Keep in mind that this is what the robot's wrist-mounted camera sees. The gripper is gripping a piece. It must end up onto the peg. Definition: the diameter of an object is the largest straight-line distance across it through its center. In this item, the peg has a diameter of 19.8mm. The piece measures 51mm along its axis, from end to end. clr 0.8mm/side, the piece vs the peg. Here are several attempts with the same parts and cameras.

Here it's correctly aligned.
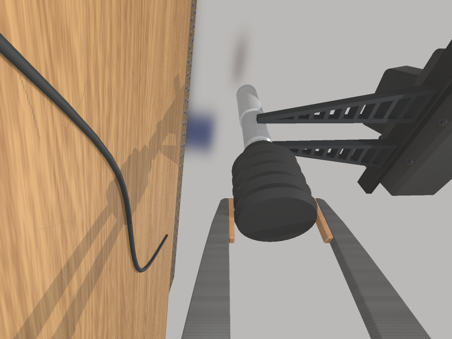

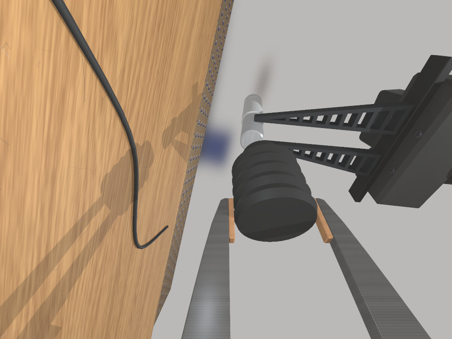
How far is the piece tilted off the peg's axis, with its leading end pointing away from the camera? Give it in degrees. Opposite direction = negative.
-6
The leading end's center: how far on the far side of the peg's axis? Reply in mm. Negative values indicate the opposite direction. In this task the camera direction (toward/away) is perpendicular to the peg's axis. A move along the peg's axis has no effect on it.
-4.8
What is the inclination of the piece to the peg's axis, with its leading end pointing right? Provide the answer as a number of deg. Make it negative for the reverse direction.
-7
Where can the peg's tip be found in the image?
[252, 141]
